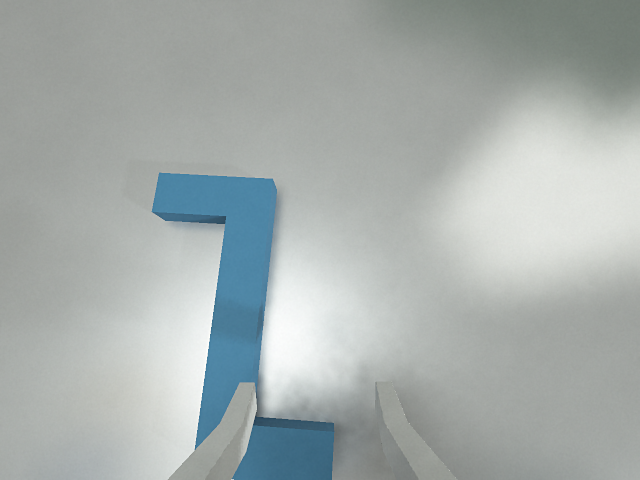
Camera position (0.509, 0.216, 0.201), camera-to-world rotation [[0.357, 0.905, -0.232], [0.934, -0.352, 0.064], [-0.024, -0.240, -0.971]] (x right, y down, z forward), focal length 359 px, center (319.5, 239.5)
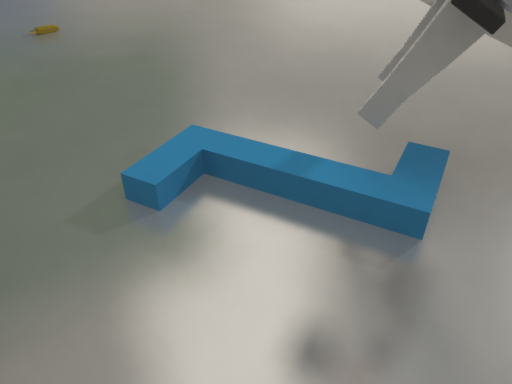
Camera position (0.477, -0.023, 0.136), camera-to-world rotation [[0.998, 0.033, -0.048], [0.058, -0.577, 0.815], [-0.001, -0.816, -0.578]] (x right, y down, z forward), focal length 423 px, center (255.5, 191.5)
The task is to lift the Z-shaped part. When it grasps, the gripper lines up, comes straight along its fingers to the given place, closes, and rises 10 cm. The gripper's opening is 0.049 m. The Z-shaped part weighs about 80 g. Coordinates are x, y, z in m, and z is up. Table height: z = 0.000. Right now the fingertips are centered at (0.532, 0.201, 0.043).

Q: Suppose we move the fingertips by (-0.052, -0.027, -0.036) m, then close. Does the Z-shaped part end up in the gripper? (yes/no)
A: yes

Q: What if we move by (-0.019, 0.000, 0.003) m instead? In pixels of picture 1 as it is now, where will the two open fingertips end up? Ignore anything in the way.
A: (240, 351) and (358, 350)

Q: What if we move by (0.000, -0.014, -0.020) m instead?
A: (235, 399) and (340, 398)

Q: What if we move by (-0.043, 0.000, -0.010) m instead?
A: (230, 299) and (336, 298)

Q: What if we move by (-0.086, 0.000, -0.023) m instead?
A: (213, 224) and (305, 222)

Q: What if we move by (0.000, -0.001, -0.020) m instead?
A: (262, 388) and (368, 387)
